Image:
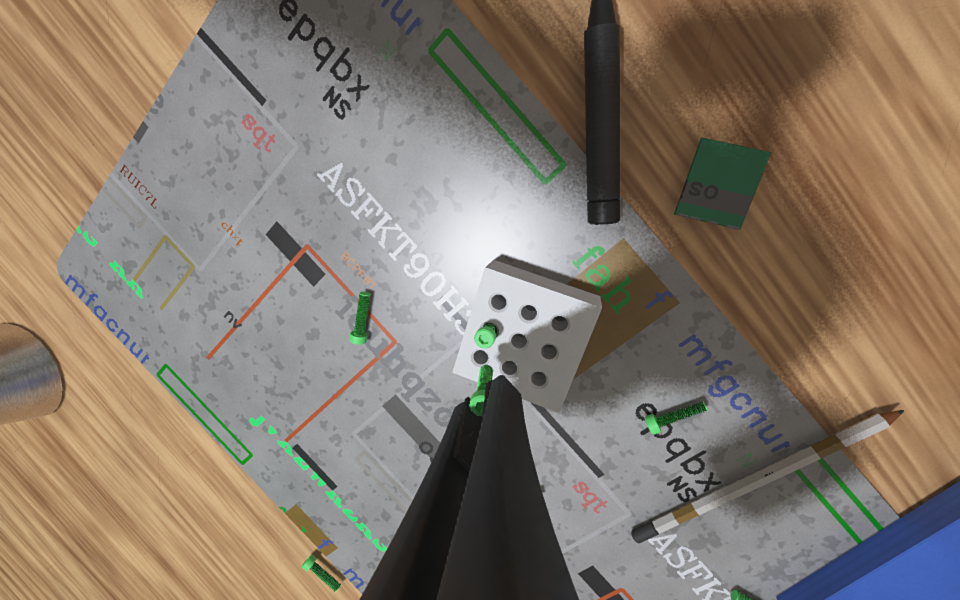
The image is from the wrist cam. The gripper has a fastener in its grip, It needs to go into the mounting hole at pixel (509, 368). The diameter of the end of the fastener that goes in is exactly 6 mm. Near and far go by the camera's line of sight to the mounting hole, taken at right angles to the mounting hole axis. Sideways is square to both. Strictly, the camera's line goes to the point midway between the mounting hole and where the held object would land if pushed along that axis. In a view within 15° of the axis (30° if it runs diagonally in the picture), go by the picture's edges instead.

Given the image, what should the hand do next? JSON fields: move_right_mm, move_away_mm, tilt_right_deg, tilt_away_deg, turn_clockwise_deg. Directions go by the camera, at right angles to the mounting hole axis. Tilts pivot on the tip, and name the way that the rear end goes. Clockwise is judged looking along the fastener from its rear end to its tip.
{"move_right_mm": 9.1, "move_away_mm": 4.2, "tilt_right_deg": -9, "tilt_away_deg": -2, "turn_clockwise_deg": 0}
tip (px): (486, 370)
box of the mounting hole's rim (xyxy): [501, 361, 516, 376]
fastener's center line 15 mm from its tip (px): (484, 388)
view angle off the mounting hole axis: 25.2 degrees
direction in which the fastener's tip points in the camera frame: [0.08, -0.34, 0.94]
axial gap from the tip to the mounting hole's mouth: 19.7 mm
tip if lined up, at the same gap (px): (502, 386)
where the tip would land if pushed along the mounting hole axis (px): (494, 353)
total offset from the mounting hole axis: 10.1 mm
